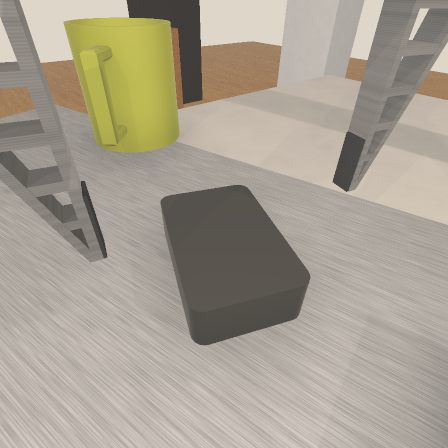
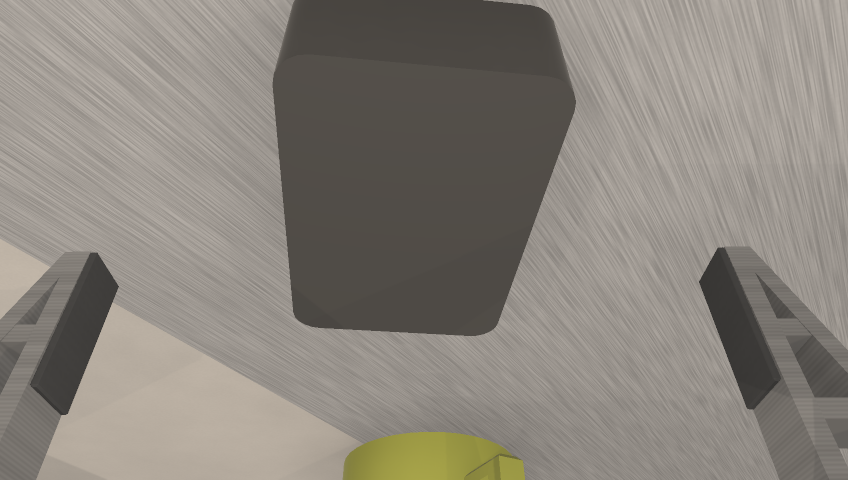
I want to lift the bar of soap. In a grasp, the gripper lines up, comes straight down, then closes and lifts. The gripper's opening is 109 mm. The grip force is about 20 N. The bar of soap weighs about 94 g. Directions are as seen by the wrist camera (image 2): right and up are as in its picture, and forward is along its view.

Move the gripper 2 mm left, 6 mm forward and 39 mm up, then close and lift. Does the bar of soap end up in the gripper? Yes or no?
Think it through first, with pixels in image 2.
Open fingertips: (111, 66) and (680, 61)
Their height above the table: 15 mm
Way in: clear.
The fingers overlap it by 10 mm from their tips.
Width at the pads: 55 mm
Once gripped, the pads press on it head-on.
Weight: about 94 g
Center of mass: (409, 190), 37 mm horizontally from the middle of where it's gripped
The pads can hold that.
Answer: Yes

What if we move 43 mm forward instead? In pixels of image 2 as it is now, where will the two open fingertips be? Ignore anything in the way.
(197, 261) and (628, 257)
